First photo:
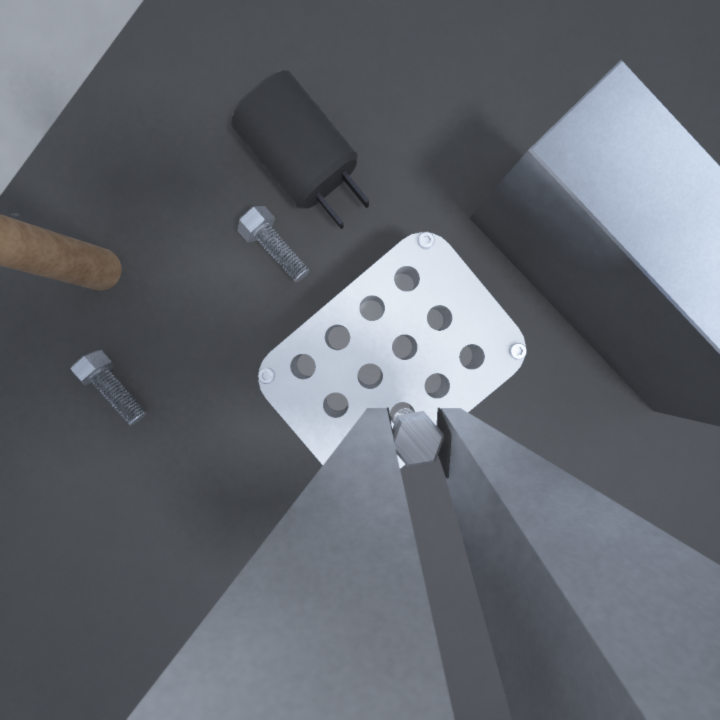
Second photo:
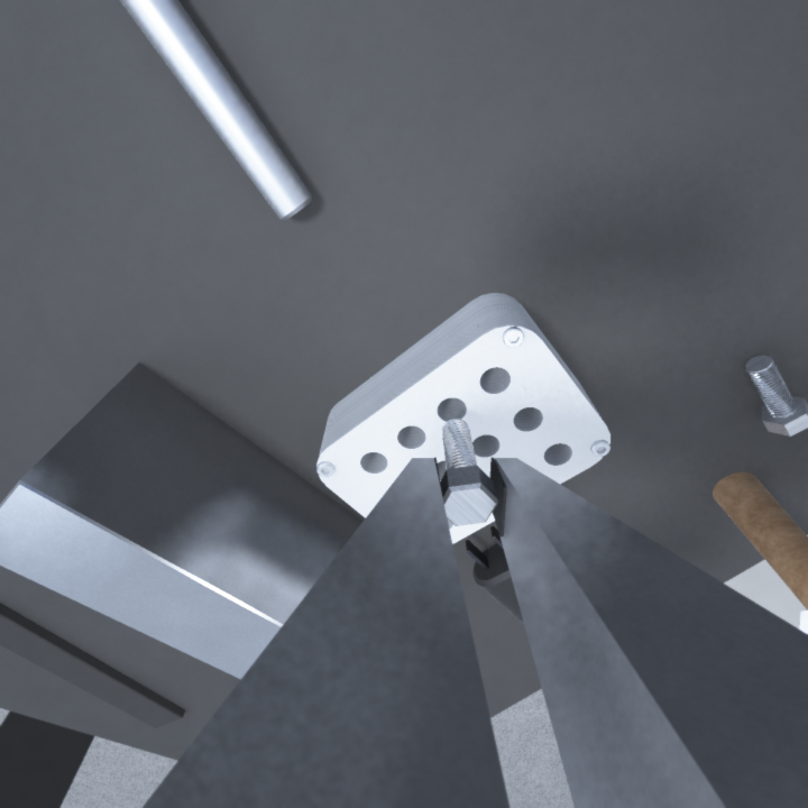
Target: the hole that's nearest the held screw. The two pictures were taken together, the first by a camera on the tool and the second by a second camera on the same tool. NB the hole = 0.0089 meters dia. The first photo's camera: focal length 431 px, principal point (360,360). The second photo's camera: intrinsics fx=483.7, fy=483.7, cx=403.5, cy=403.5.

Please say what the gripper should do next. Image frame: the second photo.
It's lined up and straight, so guide it straight in.
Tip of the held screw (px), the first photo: (405,419)
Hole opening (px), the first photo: (402,414)
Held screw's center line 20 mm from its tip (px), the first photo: (412,432)
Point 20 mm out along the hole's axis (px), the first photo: (409,425)
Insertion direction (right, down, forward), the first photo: [0.00, -0.04, 1.00]
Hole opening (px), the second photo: (451,410)
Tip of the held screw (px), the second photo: (455,429)
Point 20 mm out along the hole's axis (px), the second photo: (458,451)
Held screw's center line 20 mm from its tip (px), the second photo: (463,476)
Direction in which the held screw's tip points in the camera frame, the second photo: [0.00, -0.53, 0.85]
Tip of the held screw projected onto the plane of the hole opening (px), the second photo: (452,410)
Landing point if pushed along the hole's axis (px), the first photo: (402,414)
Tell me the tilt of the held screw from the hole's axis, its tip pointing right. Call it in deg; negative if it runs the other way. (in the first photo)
0
